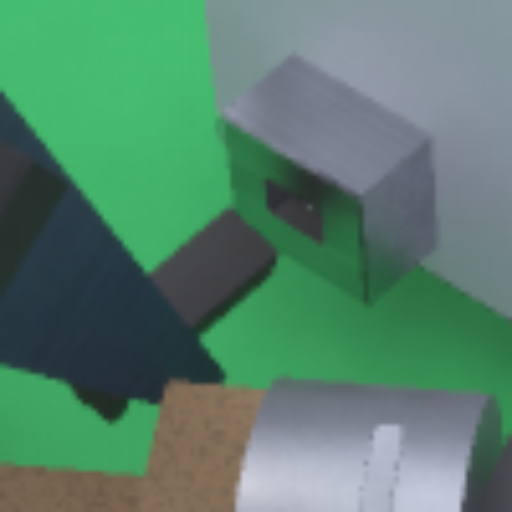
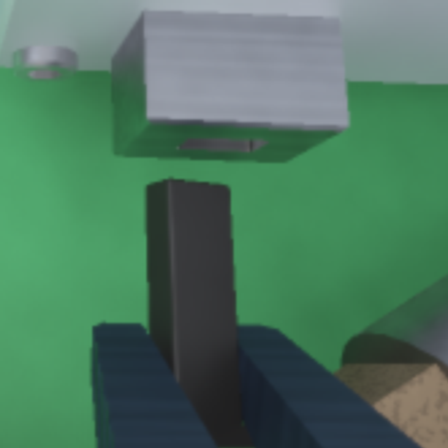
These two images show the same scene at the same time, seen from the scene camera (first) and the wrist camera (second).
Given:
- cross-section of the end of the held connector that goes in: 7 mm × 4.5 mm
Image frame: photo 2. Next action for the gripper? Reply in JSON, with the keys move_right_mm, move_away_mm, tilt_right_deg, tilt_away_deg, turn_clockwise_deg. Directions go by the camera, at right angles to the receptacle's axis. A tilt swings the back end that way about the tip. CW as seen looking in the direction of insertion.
{"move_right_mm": 3.4, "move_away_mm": -2.0, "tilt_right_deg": 0, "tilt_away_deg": 0, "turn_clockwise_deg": -19}

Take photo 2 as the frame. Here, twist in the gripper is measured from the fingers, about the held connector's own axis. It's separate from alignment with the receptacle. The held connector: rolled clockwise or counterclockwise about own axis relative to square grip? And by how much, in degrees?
19 degrees clockwise
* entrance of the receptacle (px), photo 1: (294, 211)
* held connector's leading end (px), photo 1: (251, 239)
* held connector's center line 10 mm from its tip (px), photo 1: (181, 299)
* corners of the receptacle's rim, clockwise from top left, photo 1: (263, 176), (321, 211), (324, 247), (267, 212)
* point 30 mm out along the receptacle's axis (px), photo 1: (79, 394)
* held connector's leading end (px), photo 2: (186, 184)
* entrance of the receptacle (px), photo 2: (222, 144)
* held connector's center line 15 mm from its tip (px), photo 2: (193, 345)
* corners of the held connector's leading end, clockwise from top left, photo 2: (142, 184), (168, 177), (231, 184), (203, 191)
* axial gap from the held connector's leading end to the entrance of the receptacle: 3 mm
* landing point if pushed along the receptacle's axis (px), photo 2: (185, 149)
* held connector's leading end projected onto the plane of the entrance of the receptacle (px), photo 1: (275, 219)
